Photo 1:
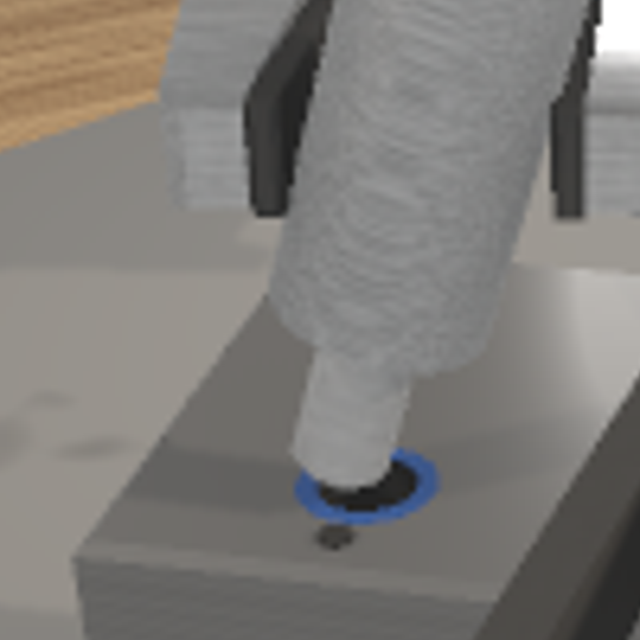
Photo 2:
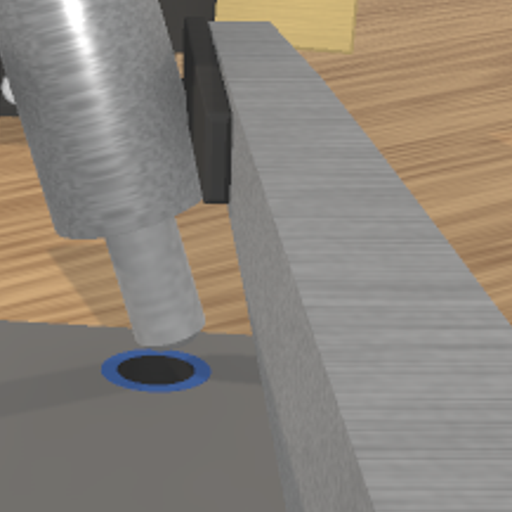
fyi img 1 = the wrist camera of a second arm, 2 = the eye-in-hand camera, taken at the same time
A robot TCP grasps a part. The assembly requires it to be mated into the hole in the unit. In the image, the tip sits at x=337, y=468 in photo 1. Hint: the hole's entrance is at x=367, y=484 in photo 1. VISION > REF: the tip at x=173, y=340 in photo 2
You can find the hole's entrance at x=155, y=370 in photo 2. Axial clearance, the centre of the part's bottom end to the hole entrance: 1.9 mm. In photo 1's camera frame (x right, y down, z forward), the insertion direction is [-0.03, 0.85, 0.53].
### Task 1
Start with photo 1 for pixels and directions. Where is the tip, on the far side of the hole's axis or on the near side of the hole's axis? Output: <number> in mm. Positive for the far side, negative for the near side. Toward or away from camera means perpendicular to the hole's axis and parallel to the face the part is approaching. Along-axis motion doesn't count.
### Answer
-1

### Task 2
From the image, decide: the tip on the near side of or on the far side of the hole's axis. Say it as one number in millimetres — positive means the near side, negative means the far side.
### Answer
1

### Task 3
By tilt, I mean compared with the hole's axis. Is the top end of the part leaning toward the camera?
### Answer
Yes

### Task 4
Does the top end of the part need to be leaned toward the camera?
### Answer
No

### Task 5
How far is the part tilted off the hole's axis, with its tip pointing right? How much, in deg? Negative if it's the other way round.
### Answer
-16
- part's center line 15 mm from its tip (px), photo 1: x=396, y=247
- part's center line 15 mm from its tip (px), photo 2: x=117, y=156
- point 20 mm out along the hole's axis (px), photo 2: x=159, y=112
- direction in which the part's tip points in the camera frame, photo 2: [0.29, 0.94, 0.20]
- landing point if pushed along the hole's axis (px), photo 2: x=173, y=363
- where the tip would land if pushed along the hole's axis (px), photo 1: x=339, y=496
